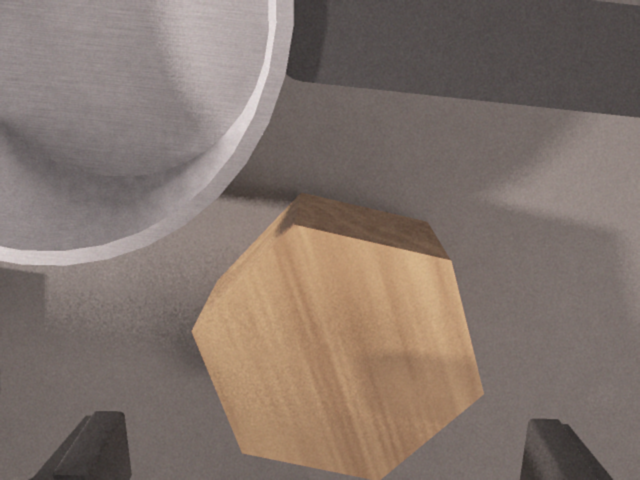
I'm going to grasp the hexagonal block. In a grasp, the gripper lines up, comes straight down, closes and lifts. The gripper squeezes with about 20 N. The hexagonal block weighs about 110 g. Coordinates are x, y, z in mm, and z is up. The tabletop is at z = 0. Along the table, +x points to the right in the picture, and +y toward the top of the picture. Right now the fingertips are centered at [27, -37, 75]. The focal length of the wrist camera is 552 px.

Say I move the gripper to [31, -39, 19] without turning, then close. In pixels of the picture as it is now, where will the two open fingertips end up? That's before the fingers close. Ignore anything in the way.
[202, 332] and [476, 336]

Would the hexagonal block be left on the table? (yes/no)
no

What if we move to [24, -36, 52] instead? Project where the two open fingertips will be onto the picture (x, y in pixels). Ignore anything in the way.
[148, 382] and [481, 387]
